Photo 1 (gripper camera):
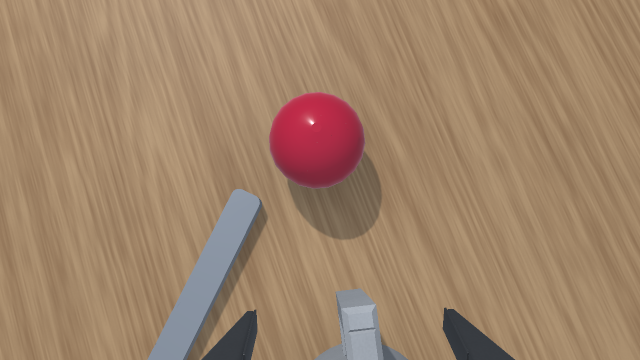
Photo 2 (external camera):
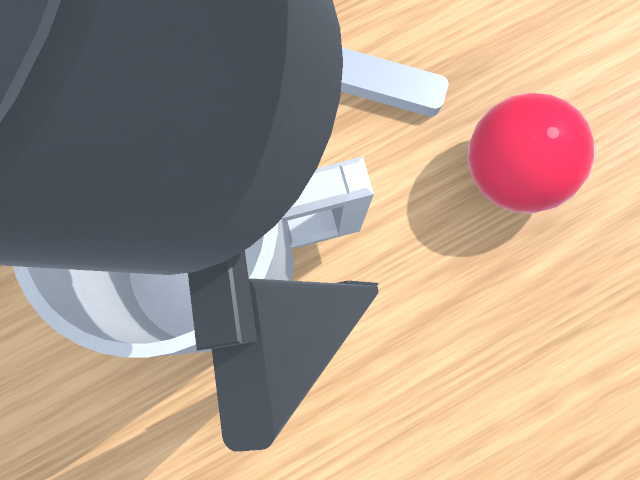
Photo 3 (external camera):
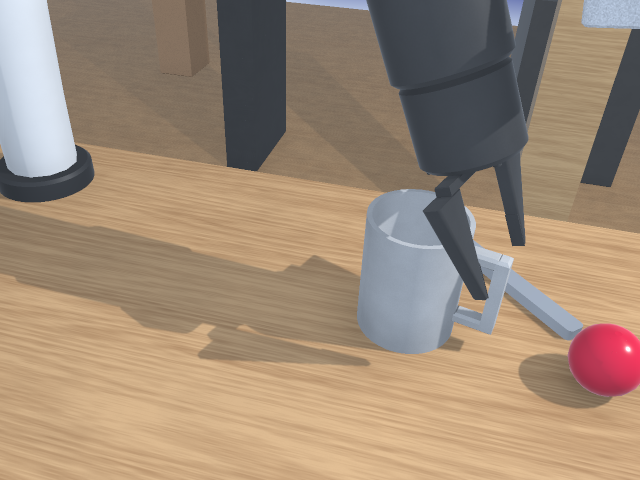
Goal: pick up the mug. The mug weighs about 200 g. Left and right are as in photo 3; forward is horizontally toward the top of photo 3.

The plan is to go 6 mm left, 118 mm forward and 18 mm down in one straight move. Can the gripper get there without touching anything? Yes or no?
No
